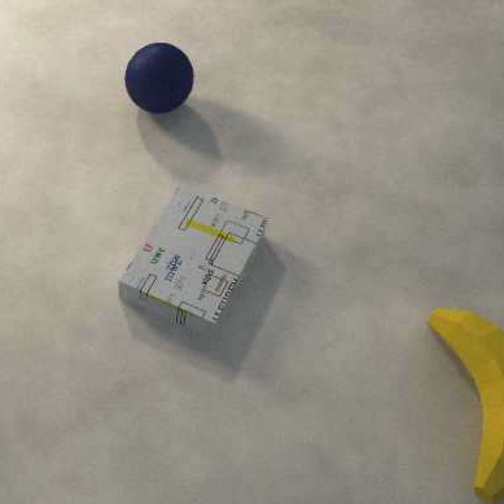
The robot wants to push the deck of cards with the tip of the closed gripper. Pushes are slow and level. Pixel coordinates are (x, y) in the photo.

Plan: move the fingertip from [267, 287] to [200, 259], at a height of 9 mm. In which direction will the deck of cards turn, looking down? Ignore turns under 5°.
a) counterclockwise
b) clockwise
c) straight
c
